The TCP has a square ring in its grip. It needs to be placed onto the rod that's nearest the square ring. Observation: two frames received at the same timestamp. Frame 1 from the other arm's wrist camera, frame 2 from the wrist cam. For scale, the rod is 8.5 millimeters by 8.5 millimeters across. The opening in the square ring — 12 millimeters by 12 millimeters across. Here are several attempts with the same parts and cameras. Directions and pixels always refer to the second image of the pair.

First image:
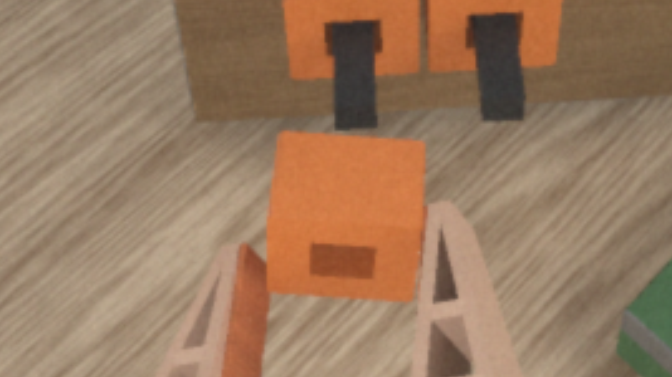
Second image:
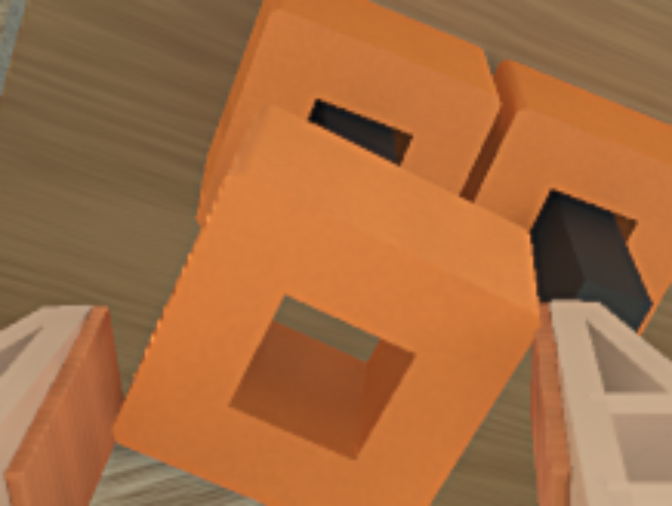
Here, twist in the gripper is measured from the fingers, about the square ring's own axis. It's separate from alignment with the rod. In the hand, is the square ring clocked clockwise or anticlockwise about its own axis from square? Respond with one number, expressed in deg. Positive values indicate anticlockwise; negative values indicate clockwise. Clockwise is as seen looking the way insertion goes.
-28.4

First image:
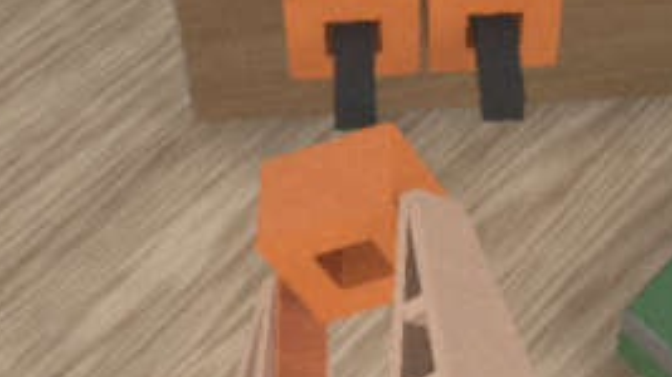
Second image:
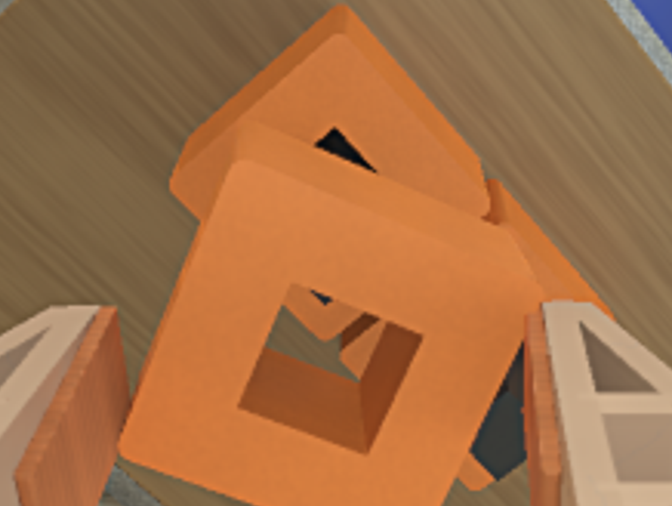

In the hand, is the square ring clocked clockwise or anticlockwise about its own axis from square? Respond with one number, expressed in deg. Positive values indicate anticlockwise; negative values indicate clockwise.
-25.6

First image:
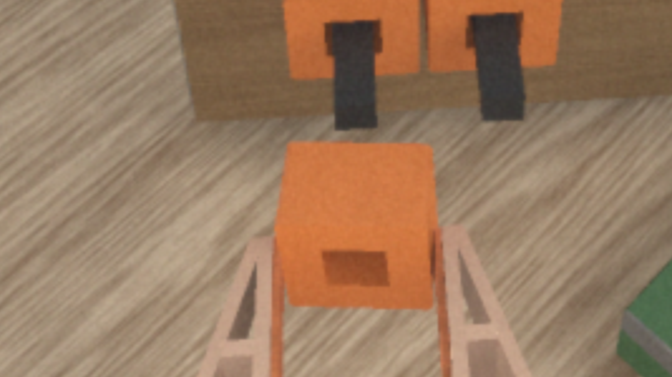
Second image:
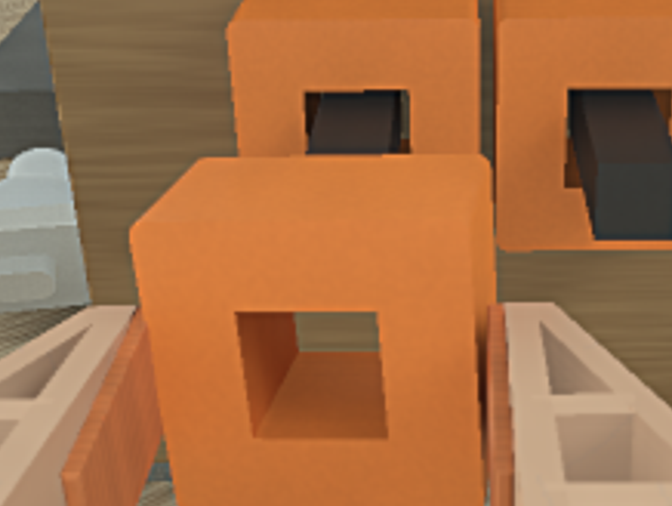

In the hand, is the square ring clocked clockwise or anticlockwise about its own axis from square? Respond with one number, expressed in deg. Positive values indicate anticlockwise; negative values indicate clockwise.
2.6
